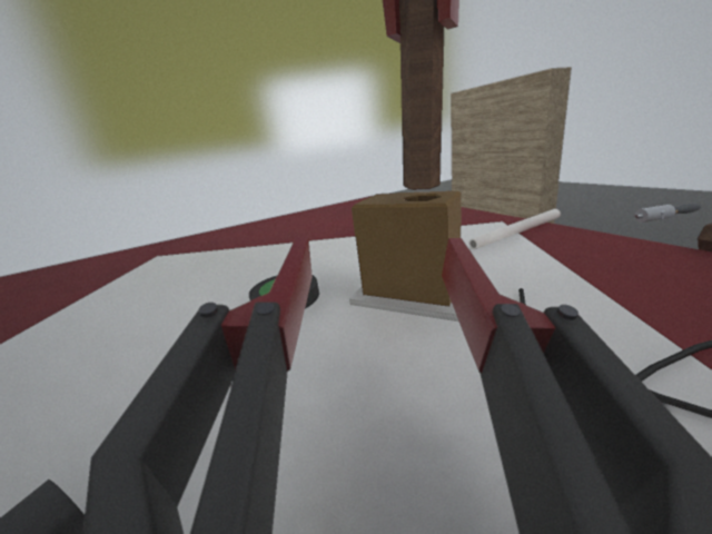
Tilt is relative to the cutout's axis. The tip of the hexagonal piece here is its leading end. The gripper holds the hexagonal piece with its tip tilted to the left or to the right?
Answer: The tip is tilted to the left.
